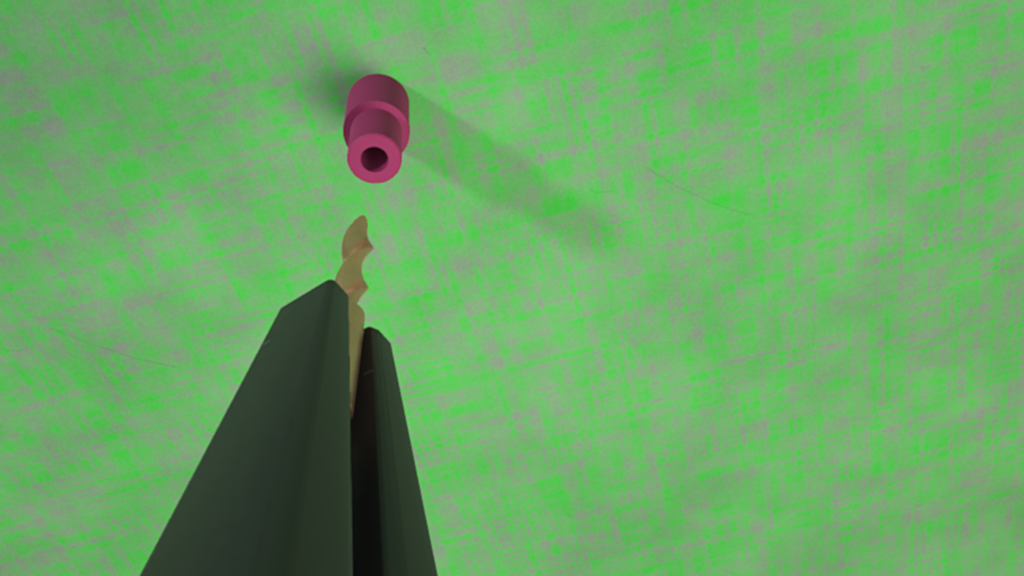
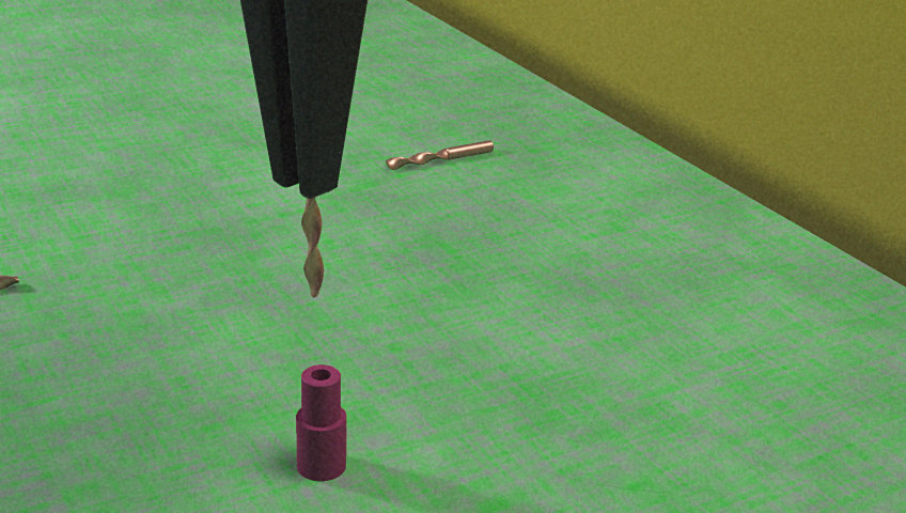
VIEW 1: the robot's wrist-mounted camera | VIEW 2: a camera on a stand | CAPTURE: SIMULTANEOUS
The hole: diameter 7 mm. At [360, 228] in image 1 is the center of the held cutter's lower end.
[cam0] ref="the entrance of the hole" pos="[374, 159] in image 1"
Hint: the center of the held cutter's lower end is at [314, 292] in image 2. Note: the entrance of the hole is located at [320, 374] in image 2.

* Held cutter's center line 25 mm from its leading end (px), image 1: [351, 285]
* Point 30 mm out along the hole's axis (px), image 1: [370, 215]
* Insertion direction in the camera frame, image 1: [-0.10, -0.53, 0.84]
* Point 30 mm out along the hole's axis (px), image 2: [320, 298]
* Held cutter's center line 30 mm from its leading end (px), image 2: [311, 209]
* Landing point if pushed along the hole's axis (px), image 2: [315, 377]
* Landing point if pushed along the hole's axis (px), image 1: [366, 164]

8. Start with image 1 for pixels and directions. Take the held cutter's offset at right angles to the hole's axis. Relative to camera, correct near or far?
Near

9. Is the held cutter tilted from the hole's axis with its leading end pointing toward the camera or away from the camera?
Away

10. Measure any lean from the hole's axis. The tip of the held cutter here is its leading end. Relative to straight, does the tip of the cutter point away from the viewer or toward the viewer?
away

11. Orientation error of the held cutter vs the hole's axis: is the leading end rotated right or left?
Right

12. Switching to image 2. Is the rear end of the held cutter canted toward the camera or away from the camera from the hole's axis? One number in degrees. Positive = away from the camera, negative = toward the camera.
2

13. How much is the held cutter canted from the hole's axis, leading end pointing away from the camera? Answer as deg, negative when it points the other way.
-2
